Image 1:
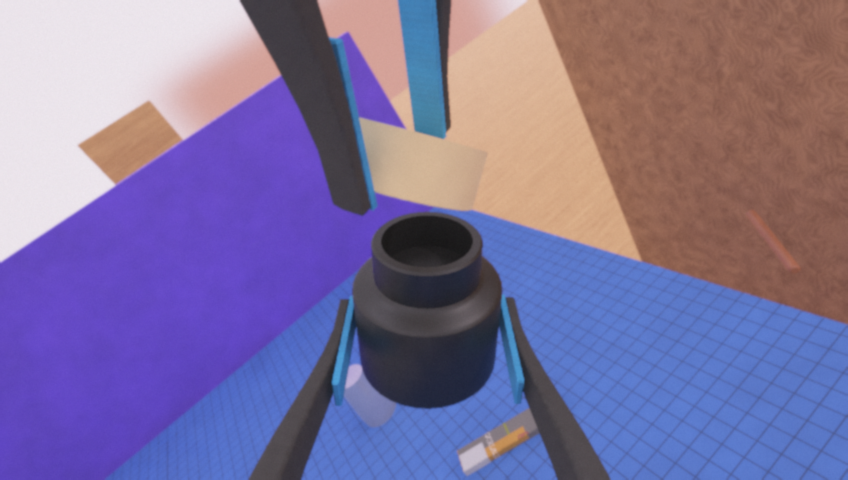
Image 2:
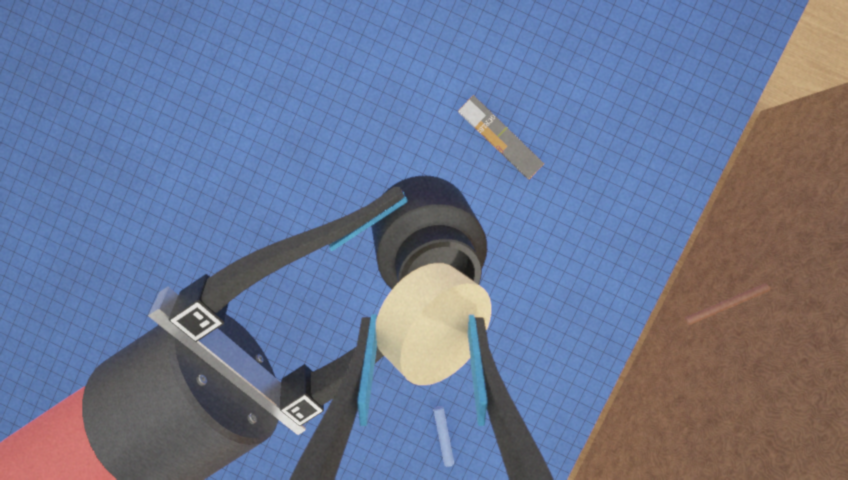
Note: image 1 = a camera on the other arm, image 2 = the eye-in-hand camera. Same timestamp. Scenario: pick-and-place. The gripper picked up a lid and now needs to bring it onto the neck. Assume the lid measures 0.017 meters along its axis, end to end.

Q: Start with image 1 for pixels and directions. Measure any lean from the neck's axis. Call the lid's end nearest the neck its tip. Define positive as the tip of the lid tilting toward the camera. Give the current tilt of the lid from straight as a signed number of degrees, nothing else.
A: 23
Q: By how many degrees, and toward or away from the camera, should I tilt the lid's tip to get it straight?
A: 23 degrees, away from the camera.
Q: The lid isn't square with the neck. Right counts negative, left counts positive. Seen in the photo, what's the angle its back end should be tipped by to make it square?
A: 16°
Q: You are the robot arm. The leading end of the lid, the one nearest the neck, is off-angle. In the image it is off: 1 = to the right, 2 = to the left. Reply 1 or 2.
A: 2
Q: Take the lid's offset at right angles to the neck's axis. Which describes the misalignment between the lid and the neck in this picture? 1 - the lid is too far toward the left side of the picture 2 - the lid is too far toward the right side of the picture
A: 1
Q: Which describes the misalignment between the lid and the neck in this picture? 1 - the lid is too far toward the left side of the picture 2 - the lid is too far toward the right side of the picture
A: 1
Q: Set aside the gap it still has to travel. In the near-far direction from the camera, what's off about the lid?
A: It's too near the camera.
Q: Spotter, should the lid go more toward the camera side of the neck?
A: No
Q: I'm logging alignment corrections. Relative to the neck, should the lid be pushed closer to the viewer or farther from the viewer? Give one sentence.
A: It should be pushed farther from the viewer.
